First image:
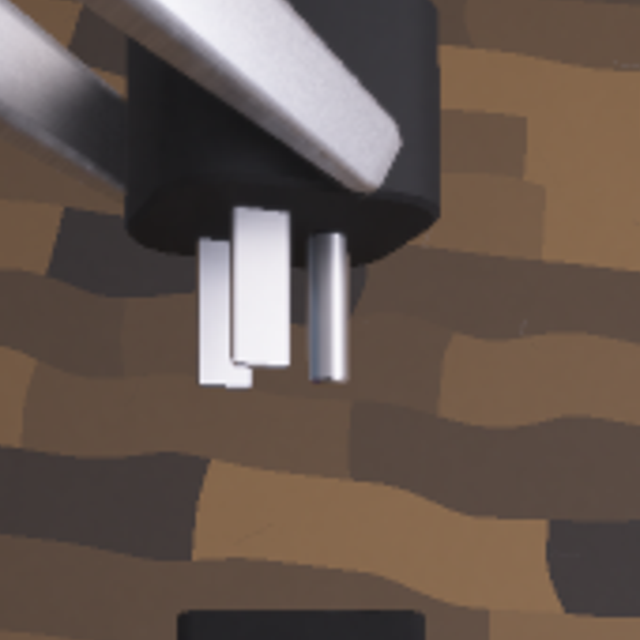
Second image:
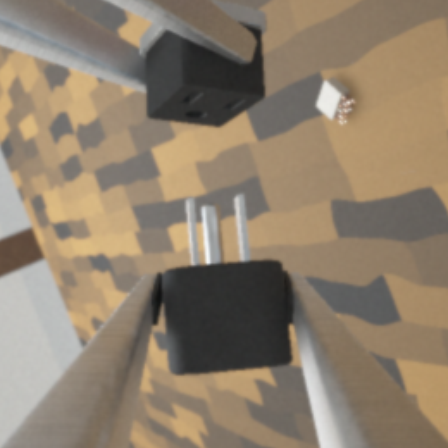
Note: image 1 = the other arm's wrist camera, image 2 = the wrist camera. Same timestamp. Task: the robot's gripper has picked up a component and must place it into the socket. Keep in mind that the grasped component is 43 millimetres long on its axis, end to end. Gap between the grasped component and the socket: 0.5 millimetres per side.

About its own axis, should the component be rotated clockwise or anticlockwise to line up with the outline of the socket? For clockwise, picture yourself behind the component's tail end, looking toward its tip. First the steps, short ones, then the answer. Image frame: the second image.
Across its tip, its midline runs from [185, 203] to [239, 199]
Matched to the socket, that would run from [188, 200] to [235, 201]
So it's rolled about 22° anticlockwise
Answer: clockwise
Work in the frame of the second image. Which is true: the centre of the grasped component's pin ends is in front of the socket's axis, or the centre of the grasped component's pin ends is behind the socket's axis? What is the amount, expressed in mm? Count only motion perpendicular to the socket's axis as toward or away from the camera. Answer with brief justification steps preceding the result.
The second image: tip at [212, 201], socket at [204, 108]
The first image: tip at [281, 382], socket at [301, 610]
Let g be the gap along the axis, d the offset away from the second image's camera, and s the offset to the right in the second image
s ≈ 1.2 mm
In the second image it looks 24.3 mm out along the axis: 0.93 g + 0.36 d = 24.3
In the first image it looks -2.3 mm across the axis (right is positive): 0.89 d - 0.46 s = -2.3
Solving: g = 26.9 mm, d = -2.0 mm
Answer: in front, 2.0 mm
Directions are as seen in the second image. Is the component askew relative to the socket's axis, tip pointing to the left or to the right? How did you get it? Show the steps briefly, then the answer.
Tip at [212, 201]
30 mm back along its center line: [223, 315]
If it were straight, that would be at [217, 315]
The difference has a component of 5.7 px to the right
At about 3.9 px/mm, that's 5.7 / 3.9 = 1.5 mm
Its tail end leans asin(1.5 / 30) = 3° that way, so its tip points to the left
Answer: left
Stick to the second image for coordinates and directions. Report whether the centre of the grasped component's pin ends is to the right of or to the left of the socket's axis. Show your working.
Tip at [212, 201], socket at [204, 108]
Gap along the axis ≈ 26.8 mm
Pushed straight in, it lands at [208, 105]
Its miss has a component of 4.4 px to the right
Scale that way ≈ 3.65 px/mm
Offset = 4.4 / 3.65 = 1.2 mm
Answer: right
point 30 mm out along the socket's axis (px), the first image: [301, 354]
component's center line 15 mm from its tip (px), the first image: [281, 256]
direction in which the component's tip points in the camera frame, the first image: [0.01, 1.00, -0.07]
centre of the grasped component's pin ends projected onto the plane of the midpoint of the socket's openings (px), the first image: [281, 610]
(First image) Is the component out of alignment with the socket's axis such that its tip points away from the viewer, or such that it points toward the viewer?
toward
